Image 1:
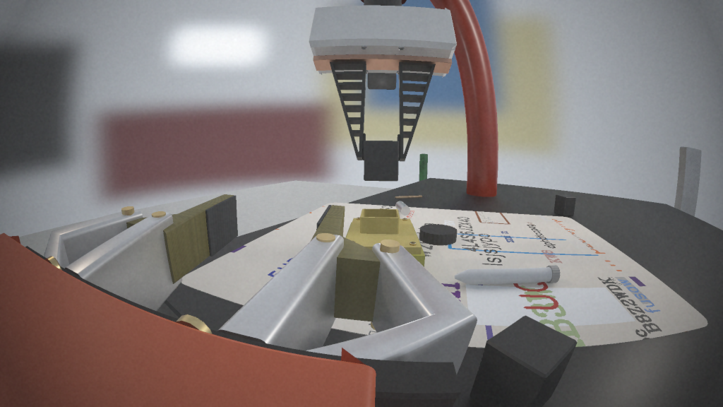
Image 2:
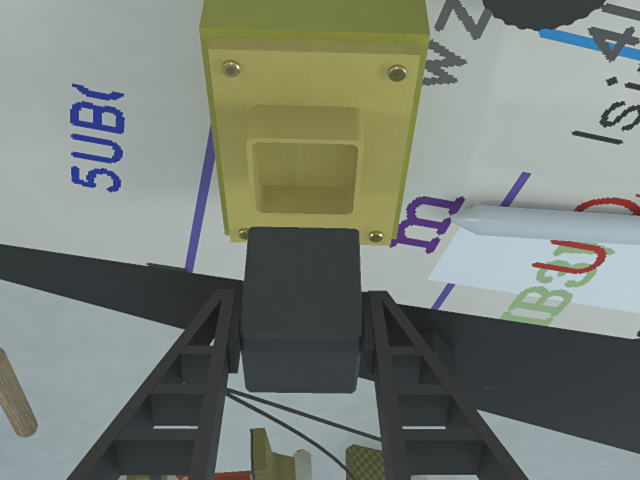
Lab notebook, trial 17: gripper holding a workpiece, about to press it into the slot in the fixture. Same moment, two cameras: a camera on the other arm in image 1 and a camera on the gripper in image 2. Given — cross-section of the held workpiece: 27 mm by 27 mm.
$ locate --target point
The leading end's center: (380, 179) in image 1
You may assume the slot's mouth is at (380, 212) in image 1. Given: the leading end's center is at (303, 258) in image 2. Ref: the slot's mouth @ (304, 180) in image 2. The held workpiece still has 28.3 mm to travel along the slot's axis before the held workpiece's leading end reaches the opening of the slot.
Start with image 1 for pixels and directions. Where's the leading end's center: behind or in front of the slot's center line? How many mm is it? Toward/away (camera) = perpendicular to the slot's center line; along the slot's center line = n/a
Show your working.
Image 1: leading end at (380, 179), slot at (380, 212)
Image 2: leading end at (303, 258), slot at (304, 180)
Let g be the gap along the axis, d the offset away from image 1's camera, and s the offset to the right in image 1
s ≈ 0.3 mm
In image 1 it looks 27.7 mm out along the axis: 0.97 g + 0.23 d = 27.7
In image 2 it looks 20.1 mm out along the axis: 0.72 g - 0.69 d - 0.01 s = 20.1
Solving: g = 28.4 mm, d = 0.5 mm
Answer: Behind, 0.5 mm
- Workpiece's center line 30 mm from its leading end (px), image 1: (381, 142)
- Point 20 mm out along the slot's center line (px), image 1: (380, 189)
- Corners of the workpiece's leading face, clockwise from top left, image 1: (366, 177), (395, 177), (397, 181), (364, 180)
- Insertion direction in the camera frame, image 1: [0.00, 0.98, 0.20]
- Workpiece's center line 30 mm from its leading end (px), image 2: (301, 362)
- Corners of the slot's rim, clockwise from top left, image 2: (251, 142), (358, 144), (352, 214), (256, 212)
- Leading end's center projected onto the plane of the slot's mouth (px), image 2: (306, 178)
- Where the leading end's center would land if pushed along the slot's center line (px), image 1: (380, 212)

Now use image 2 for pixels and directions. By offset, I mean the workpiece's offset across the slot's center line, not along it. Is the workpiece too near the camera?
Yes

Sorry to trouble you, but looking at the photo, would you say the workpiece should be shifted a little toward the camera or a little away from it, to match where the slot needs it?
away
